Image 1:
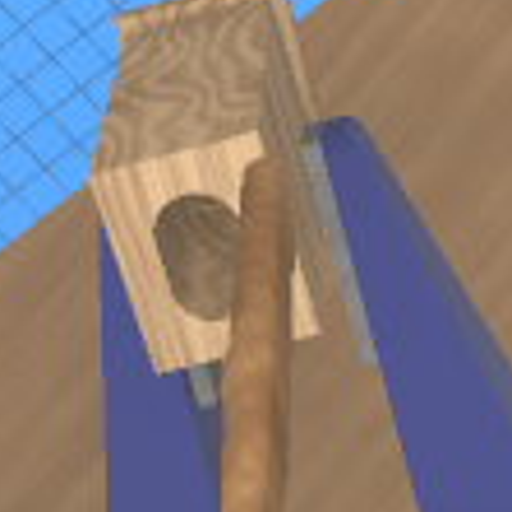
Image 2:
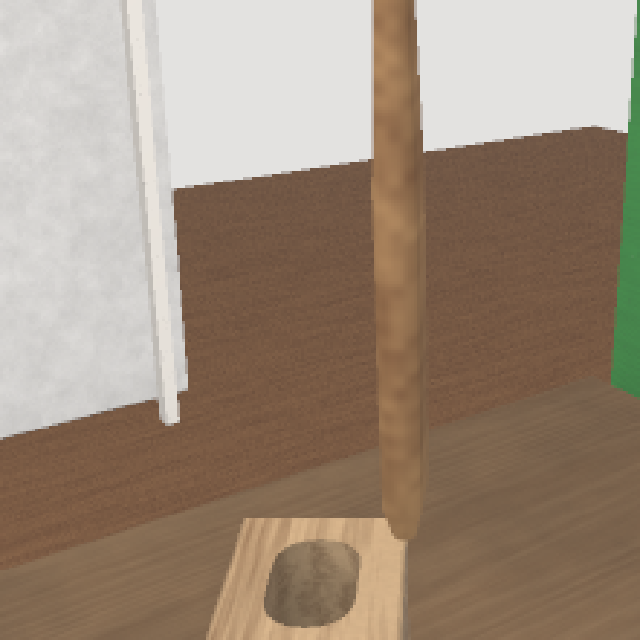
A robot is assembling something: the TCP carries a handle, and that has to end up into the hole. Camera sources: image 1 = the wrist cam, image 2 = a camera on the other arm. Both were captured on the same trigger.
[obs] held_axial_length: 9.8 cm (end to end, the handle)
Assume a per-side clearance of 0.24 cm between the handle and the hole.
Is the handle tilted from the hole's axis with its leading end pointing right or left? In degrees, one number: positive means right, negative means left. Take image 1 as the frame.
-1

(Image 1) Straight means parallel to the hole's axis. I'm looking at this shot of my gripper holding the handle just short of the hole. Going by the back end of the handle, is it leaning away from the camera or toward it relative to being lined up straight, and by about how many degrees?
Away from the camera, 2°

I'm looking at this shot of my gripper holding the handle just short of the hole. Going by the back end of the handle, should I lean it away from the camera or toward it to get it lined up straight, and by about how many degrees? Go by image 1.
Toward the camera, 2°

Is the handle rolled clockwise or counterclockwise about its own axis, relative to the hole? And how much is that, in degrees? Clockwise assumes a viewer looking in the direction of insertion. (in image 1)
clockwise, 5 degrees

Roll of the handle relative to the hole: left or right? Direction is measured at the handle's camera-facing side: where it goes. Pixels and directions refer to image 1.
right

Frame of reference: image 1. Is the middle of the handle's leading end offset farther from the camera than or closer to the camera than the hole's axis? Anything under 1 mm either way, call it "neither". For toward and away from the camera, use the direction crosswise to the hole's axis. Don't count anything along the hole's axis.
closer

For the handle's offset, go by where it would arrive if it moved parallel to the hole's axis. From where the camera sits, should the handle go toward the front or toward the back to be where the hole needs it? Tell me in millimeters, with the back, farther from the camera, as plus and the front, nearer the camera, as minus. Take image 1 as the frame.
+10 mm
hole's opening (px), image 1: [205, 258]
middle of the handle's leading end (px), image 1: [269, 181]
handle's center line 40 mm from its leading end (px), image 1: [254, 457]
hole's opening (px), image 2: [313, 580]
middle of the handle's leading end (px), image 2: [406, 523]
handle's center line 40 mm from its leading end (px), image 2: [397, 144]
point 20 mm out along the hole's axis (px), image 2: [303, 394]
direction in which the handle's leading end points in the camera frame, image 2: [0.01, 0.92, 0.40]
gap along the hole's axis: 2 mm
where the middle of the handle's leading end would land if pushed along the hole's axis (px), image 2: [406, 539]
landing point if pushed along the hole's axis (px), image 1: [270, 172]
